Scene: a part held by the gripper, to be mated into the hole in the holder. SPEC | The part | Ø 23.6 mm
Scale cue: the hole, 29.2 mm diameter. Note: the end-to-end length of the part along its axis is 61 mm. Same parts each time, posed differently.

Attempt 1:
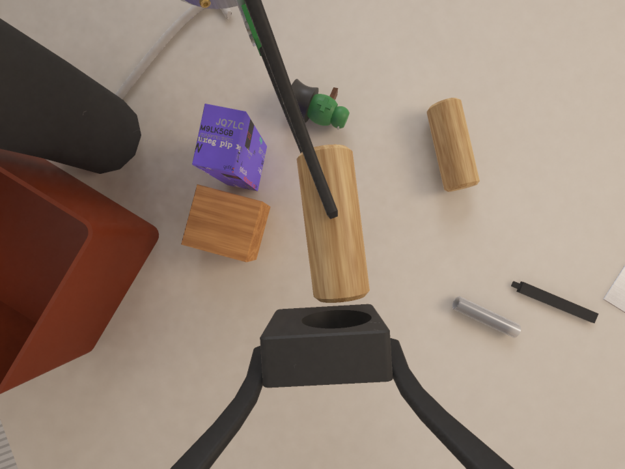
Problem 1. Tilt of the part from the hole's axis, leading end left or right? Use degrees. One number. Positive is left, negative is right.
-3.4
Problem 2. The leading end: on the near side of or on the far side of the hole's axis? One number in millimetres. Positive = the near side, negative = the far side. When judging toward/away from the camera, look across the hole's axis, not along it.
0

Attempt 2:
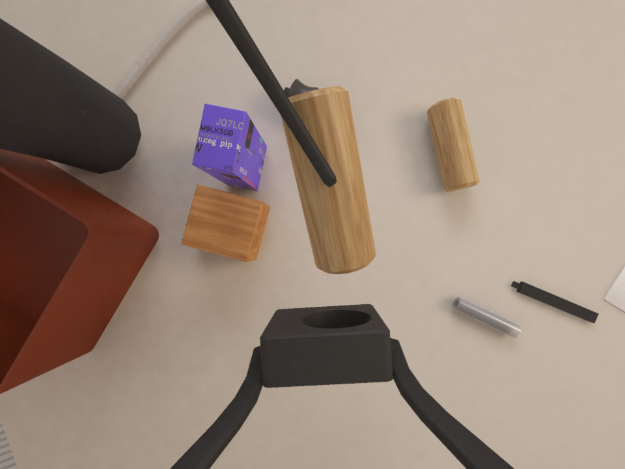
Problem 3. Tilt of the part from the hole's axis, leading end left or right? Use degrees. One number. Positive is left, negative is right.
-7.5
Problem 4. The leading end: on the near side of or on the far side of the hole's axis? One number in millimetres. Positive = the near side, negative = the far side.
10

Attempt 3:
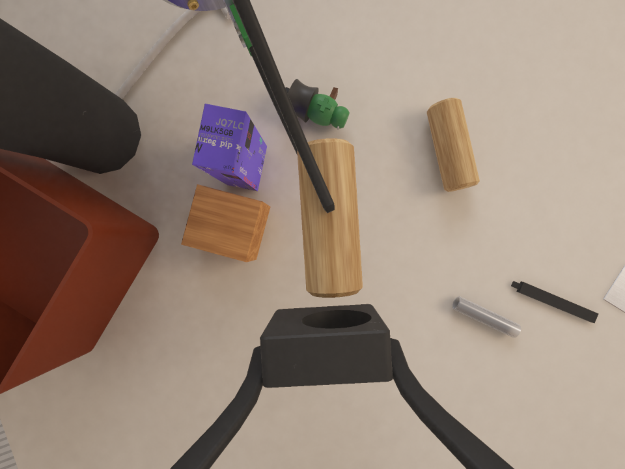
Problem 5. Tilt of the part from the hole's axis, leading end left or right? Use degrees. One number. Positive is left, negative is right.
0.0
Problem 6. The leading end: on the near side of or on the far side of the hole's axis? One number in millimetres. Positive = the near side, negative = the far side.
0

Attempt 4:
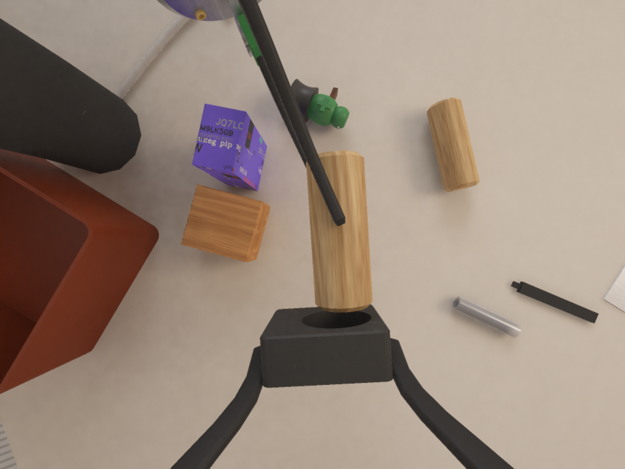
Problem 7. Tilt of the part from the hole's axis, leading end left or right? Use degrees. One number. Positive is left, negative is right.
0.0
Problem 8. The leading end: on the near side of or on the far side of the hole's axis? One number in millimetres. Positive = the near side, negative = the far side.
1

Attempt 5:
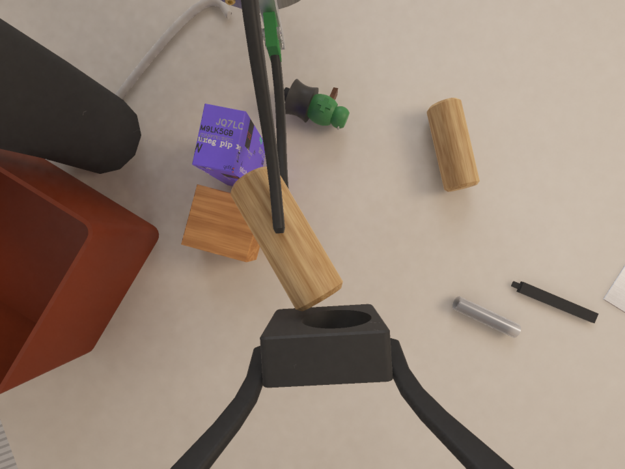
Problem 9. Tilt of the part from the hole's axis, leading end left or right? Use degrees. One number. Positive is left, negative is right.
-26.9
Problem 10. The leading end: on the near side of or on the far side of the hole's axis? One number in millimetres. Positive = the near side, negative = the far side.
-4

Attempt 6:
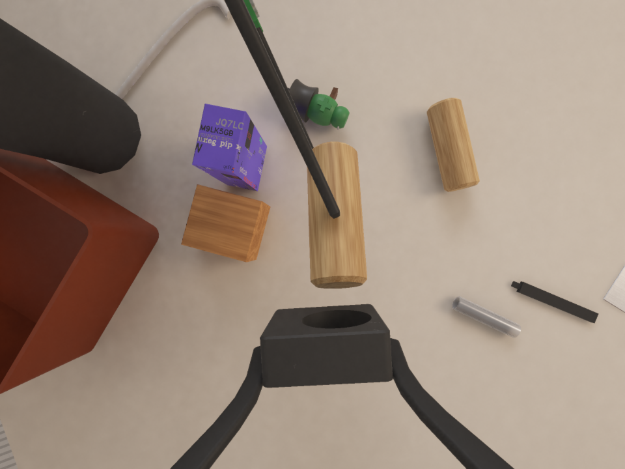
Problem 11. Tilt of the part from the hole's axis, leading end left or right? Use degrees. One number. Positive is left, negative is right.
0.7
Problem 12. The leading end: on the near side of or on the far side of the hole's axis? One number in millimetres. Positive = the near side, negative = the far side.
1

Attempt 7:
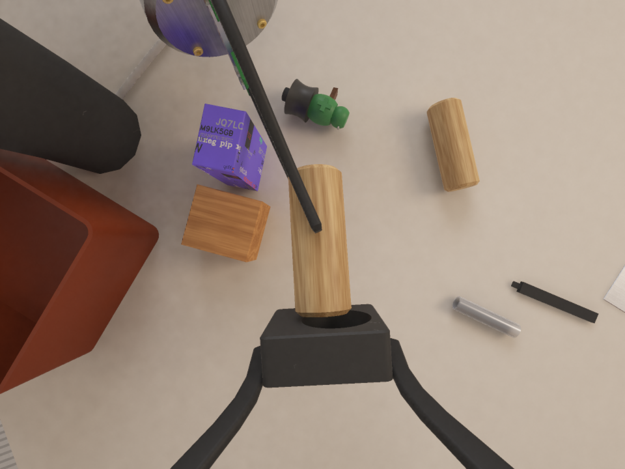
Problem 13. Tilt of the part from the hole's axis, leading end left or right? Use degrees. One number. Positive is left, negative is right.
0.0
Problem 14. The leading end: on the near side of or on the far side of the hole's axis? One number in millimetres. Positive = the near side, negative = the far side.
0

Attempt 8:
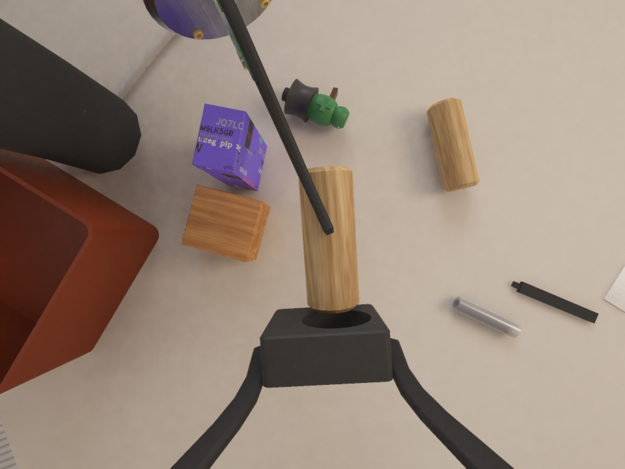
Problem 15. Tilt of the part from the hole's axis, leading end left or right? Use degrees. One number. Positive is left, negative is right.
0.1
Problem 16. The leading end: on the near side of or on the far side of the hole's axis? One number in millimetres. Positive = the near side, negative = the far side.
-12
